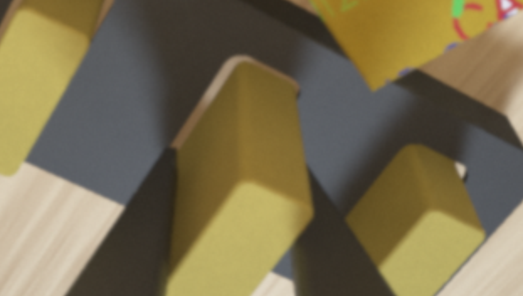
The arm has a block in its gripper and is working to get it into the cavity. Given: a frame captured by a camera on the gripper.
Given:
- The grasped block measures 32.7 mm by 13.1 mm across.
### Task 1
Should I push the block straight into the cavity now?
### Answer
Yes. It's lined up and straight, so slide it straight in.
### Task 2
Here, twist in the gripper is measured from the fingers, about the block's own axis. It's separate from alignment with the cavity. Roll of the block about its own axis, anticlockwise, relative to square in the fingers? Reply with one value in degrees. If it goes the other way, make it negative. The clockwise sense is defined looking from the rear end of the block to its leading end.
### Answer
-30.0
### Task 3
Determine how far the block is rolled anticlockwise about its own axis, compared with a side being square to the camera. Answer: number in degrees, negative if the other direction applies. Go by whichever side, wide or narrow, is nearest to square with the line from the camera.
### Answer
-29.7
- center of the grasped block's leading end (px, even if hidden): [227, 132]
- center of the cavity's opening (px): [224, 136]
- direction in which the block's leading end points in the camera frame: [0.00, -0.40, 0.92]
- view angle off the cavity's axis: 35.4 degrees
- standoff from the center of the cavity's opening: 0.1 mm
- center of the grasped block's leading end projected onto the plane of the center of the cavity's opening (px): [227, 132]
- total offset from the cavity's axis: 1.1 mm
